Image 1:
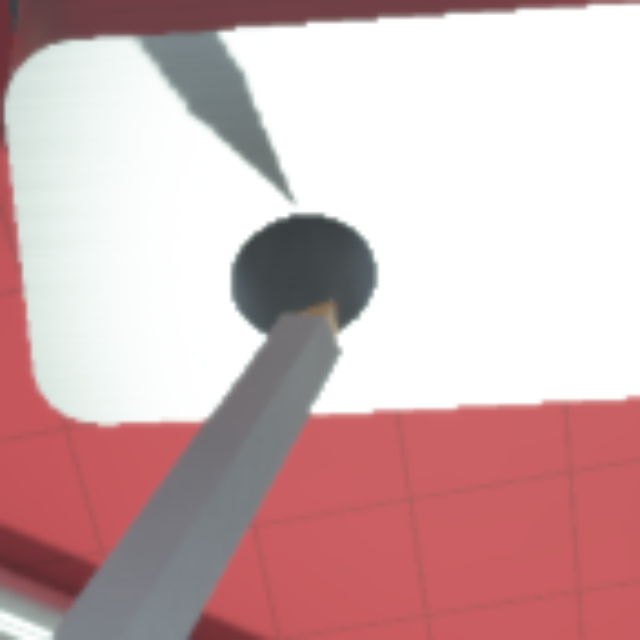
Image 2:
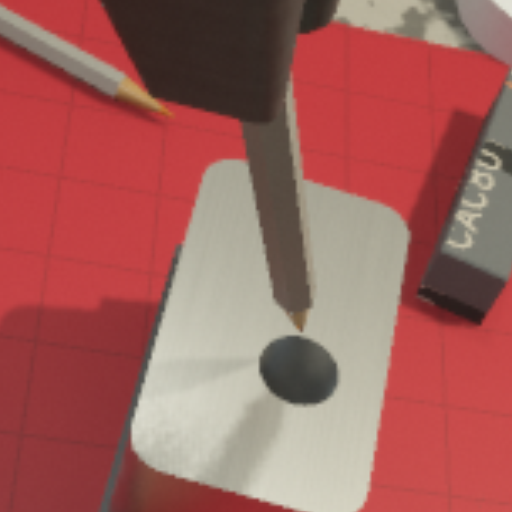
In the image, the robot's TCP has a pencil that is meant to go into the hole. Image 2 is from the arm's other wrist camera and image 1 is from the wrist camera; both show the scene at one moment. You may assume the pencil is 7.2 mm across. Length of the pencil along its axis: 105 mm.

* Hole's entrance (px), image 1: (303, 279)
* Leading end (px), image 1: (331, 304)
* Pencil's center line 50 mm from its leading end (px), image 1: (205, 504)
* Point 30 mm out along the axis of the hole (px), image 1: (334, 458)
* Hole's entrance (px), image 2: (299, 370)
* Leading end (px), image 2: (300, 330)
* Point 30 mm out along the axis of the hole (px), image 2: (345, 268)
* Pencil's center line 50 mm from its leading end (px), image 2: (279, 188)
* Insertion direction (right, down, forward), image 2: [-0.25, 0.51, 0.82]
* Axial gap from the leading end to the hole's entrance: 8.9 mm
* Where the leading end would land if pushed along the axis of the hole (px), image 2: (288, 358)
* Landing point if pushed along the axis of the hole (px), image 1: (321, 257)

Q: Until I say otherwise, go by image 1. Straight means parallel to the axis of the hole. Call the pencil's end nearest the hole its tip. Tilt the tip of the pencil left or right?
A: Left

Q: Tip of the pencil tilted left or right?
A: Right

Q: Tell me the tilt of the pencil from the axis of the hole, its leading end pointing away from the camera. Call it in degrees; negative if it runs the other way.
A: 18

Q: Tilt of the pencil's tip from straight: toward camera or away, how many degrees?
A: Away, 18°

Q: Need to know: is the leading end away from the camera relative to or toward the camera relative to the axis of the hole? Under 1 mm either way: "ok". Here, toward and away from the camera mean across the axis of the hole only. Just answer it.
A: Toward

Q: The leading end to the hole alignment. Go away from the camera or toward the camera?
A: Away

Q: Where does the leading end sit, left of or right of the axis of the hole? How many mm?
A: Right, 2.2 mm

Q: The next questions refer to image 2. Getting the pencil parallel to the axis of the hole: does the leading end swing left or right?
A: Left

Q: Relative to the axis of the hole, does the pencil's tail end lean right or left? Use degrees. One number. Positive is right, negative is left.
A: -12

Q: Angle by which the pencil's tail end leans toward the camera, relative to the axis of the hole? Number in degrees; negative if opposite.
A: 18
